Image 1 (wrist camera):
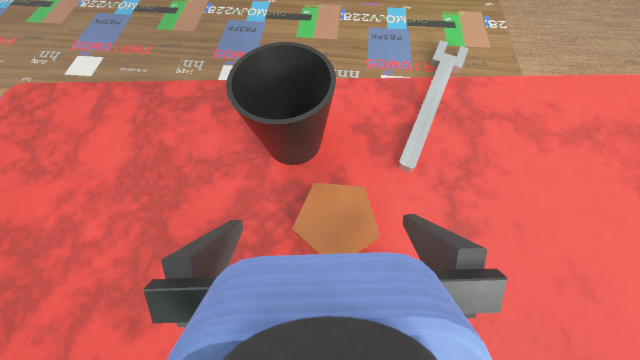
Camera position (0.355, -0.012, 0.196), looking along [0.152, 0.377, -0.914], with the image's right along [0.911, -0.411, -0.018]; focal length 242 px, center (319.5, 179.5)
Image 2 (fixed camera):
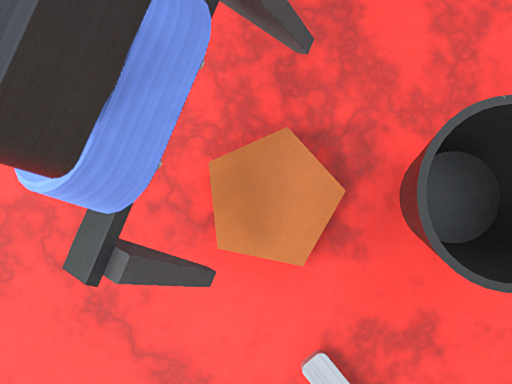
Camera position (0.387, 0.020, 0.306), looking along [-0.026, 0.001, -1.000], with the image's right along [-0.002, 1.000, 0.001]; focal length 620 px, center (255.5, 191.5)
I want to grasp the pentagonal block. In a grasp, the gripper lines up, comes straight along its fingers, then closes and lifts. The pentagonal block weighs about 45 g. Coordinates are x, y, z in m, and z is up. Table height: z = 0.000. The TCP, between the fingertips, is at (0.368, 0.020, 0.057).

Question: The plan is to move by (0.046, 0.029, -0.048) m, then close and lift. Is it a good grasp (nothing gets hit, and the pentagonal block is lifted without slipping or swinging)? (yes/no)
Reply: no

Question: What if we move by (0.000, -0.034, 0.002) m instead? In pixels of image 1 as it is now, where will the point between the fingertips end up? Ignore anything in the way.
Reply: (349, 279)

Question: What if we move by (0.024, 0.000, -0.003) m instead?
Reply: (357, 207)

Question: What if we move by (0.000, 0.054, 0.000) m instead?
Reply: (289, 150)

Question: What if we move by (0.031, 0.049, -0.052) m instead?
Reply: (331, 172)

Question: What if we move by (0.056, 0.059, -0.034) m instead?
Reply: (354, 142)

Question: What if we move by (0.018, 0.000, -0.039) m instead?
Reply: (344, 225)

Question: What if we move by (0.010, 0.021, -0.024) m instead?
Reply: (323, 198)
